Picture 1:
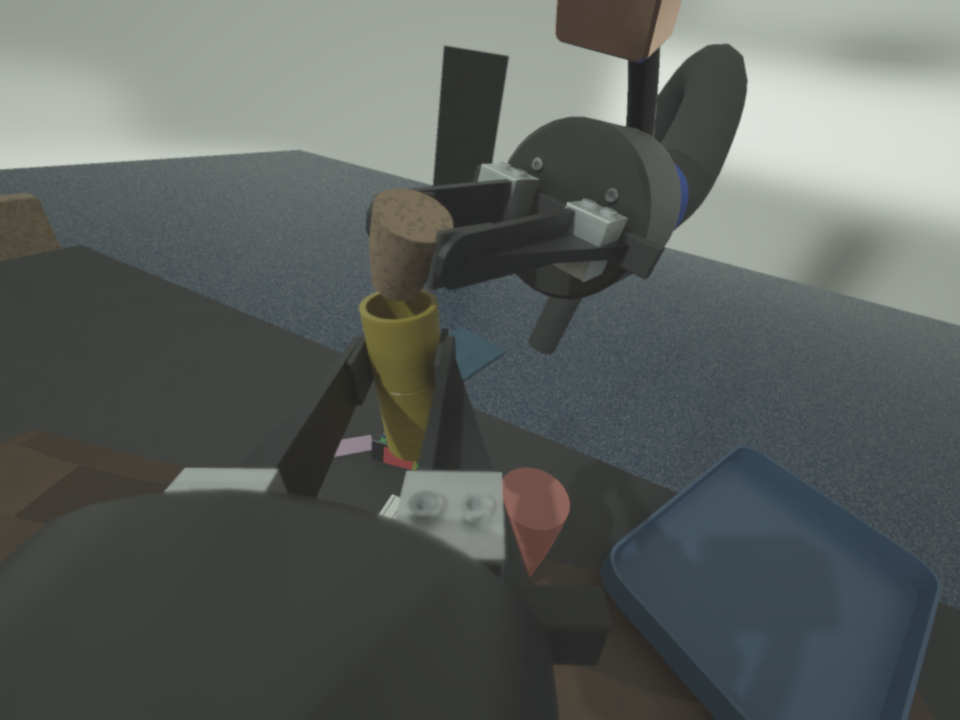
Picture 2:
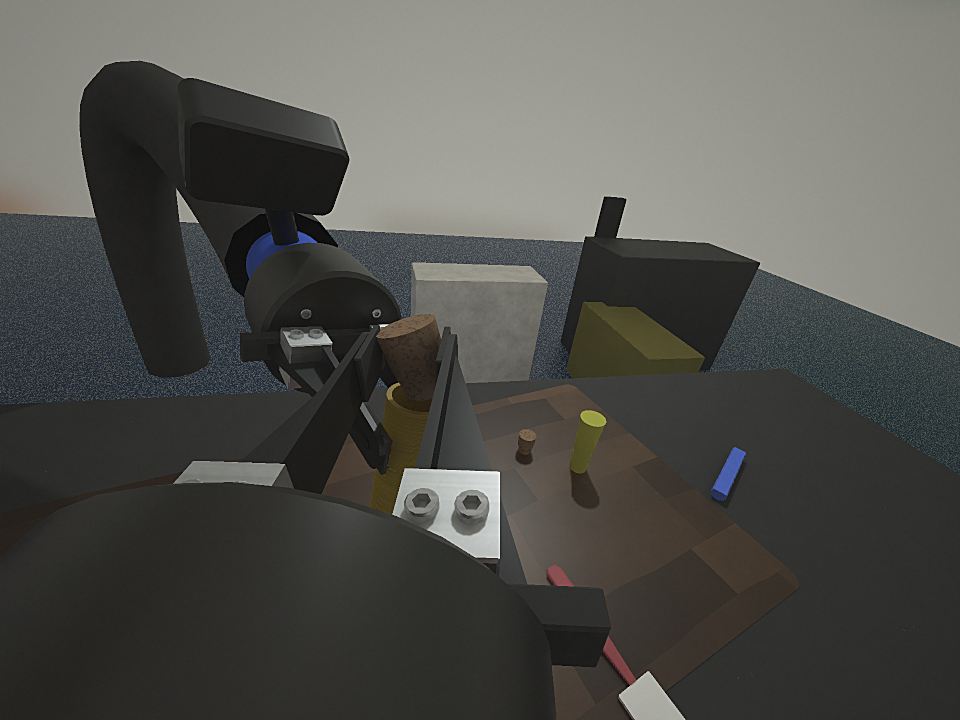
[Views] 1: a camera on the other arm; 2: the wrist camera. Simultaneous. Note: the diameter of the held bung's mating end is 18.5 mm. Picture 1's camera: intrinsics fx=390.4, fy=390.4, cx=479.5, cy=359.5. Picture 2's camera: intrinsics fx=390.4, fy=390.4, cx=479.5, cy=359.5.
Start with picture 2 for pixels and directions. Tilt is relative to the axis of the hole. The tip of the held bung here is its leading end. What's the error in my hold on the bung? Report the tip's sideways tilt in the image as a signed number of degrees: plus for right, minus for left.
27.5°
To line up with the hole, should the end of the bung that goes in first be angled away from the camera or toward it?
away
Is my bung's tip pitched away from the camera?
No.
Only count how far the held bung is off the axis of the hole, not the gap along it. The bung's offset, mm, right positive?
3 mm
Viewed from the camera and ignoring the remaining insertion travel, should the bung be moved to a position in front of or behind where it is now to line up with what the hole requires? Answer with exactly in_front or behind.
behind
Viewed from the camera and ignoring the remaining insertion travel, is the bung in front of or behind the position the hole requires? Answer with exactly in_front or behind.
in_front
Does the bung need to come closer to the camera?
No.
